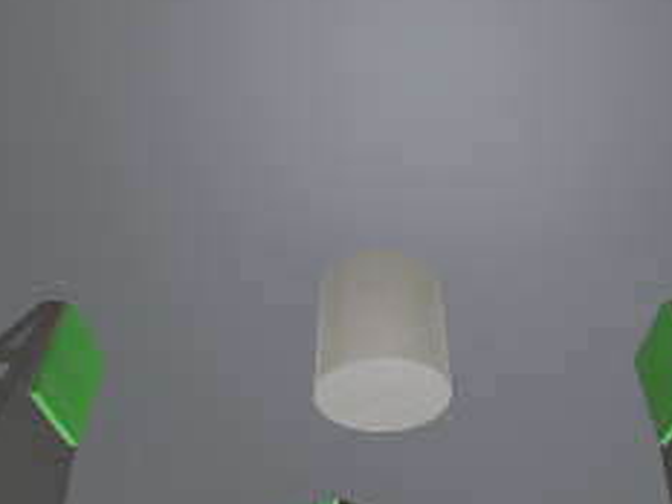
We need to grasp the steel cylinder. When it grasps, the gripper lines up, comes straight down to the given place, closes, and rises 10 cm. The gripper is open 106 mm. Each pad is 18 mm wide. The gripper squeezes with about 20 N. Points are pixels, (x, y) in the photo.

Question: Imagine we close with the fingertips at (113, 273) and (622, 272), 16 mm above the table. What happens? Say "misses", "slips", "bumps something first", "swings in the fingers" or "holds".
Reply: slips
